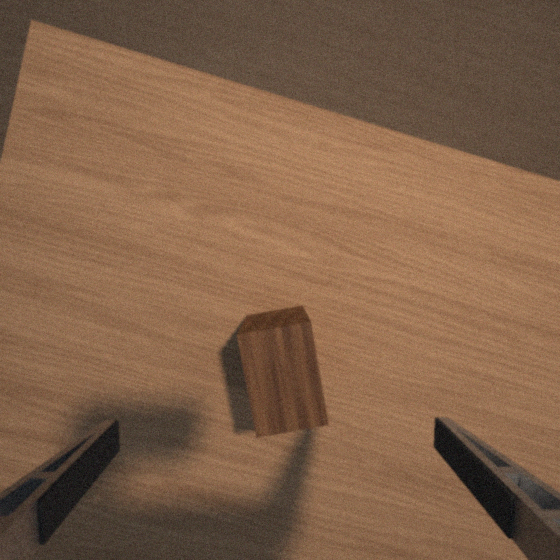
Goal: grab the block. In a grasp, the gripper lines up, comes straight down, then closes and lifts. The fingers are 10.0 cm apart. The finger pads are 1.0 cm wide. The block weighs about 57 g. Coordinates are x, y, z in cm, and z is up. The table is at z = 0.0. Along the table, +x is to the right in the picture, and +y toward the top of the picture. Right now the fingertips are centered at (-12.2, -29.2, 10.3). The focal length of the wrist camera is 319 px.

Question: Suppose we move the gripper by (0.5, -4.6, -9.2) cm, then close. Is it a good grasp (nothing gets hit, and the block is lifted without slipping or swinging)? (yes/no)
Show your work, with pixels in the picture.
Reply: Open fingertips: (203, 422) and (365, 421)
Their height above the table: 1.1 cm
Way in: clear.
Between the pads: nothing. They close 0.8 cm to the side of it.
Answer: no
